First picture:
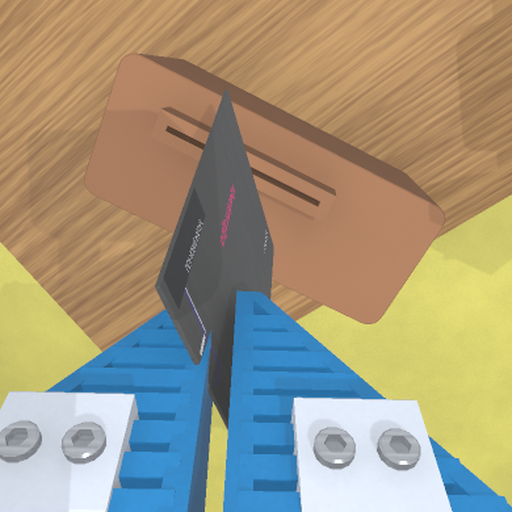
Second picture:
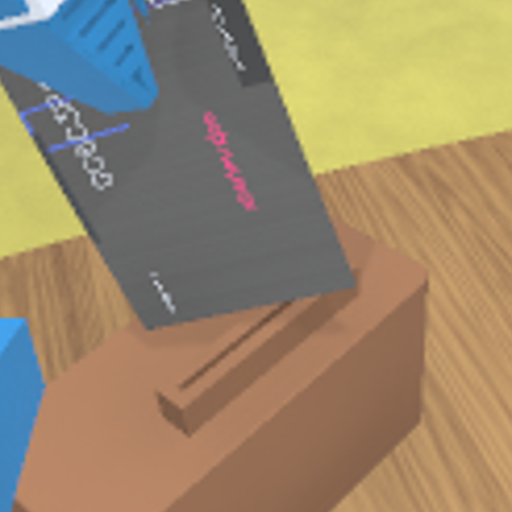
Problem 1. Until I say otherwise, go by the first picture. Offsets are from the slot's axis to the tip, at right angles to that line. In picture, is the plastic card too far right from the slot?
Yes
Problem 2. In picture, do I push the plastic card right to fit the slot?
No
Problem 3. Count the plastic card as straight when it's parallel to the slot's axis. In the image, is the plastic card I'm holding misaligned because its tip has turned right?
No
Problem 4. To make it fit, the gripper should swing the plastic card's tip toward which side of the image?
Right
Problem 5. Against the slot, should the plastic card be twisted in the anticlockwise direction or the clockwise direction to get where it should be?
anticlockwise
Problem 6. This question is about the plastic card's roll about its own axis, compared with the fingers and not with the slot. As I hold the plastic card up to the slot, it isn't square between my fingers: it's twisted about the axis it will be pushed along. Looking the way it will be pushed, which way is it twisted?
Counterclockwise
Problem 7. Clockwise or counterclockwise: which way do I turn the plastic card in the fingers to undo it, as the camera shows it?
clockwise
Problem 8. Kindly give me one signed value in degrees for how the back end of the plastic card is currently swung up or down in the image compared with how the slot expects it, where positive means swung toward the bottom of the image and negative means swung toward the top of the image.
+15.8°
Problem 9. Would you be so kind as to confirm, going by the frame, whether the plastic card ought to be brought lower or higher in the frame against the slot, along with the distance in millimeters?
Higher, 2 mm
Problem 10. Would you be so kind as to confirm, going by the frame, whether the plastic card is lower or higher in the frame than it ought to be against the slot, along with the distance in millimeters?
Lower, 2 mm
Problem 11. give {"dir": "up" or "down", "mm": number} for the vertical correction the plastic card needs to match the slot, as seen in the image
{"dir": "up", "mm": 2}
